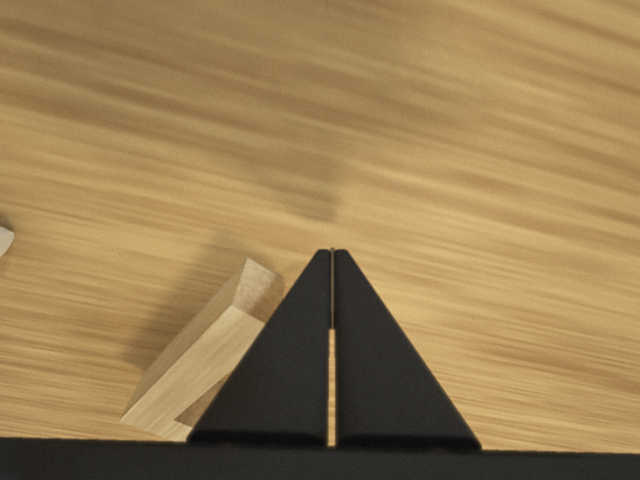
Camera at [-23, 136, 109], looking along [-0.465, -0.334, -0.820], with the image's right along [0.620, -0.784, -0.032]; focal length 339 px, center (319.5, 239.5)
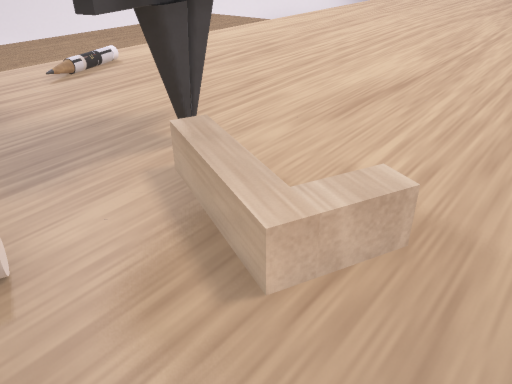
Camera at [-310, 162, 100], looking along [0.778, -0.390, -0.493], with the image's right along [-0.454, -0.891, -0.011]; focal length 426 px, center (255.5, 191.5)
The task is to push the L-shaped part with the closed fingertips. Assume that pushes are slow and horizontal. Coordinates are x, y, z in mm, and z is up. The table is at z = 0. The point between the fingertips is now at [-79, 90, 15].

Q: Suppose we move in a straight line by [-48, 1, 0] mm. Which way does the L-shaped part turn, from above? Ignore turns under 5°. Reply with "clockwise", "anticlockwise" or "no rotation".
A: no rotation

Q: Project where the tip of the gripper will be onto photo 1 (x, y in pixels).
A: [256, 325]

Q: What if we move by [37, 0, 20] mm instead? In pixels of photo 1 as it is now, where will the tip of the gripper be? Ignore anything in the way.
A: [427, 214]

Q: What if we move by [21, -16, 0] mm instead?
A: [407, 241]
